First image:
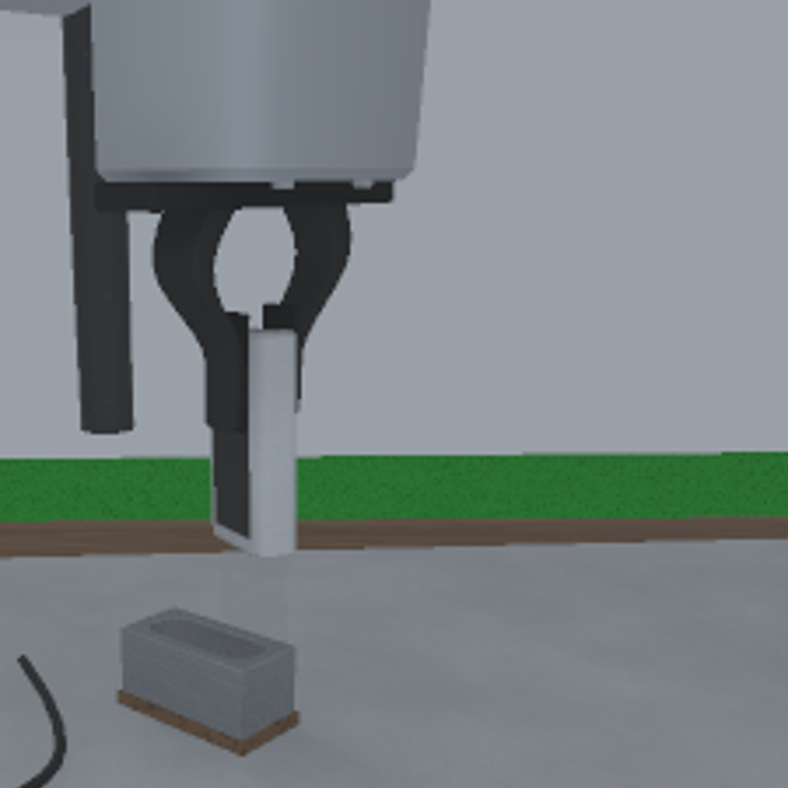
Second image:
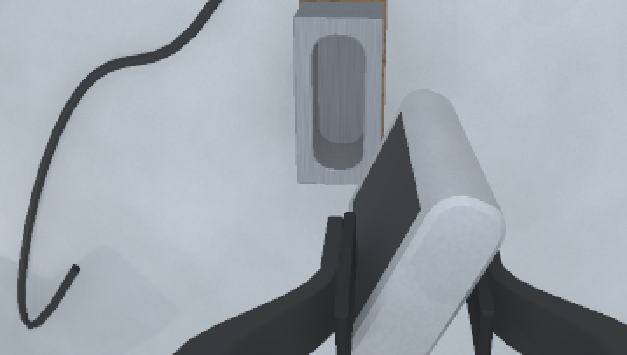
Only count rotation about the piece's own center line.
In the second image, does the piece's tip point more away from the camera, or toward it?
away
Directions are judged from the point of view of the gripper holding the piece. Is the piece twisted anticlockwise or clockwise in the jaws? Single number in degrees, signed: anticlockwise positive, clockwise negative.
-27
